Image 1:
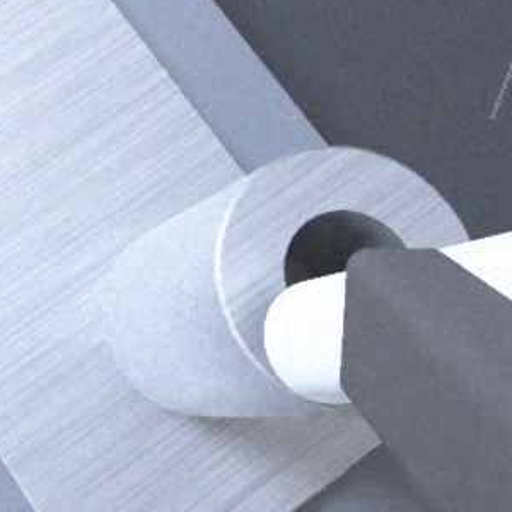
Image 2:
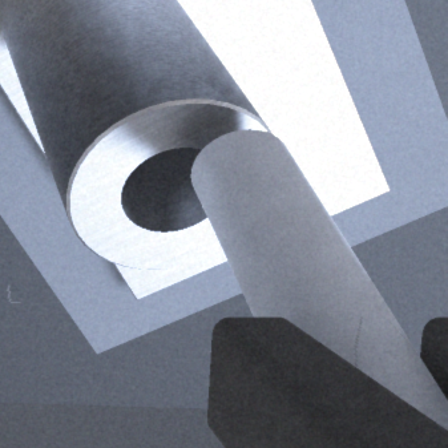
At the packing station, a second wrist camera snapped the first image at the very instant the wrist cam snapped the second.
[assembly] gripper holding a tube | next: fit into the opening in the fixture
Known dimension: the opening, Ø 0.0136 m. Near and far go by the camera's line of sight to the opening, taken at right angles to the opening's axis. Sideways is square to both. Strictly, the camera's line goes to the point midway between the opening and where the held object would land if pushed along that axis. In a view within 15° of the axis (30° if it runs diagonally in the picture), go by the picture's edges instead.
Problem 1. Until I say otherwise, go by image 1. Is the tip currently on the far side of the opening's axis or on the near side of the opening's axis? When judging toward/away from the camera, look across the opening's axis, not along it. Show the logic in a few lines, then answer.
Image 1: tip at (322, 341), opening at (350, 276)
Image 2: tip at (240, 169), opening at (174, 191)
Let g be the gap along the axis, d the offset away from image 1's camera, and s the offset downward in image 1
s ≈ 5.4 mm
In image 1 it looks -4.5 mm out along the axis: 0.39 g + 0.92 d - 0.05 s = -4.5
In image 2 it looks 0.8 mm out along the axis: 0.66 g - 0.26 d - 0.7 s = 0.8
Solving: g = 4.4 mm, d = -6.5 mm
So: near side
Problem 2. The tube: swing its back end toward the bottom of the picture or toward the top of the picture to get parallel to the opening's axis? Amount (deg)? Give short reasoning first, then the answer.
Tip at (322, 341)
10 mm back along its center line: (370, 335)
If it were straight, that would be at (364, 334)
The difference has a component of 1.3 px toward the bottom of the picture
At about 11.89 px/mm, that's 1.3 / 11.89 = 0.1 mm
Its back end leans asin(0.1 / 10) = 1° that way, so its tip points toward the top of the picture
So: up, 1°
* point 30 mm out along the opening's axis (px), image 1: (500, 237)
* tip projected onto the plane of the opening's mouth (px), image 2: (227, 148)
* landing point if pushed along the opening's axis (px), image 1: (306, 343)
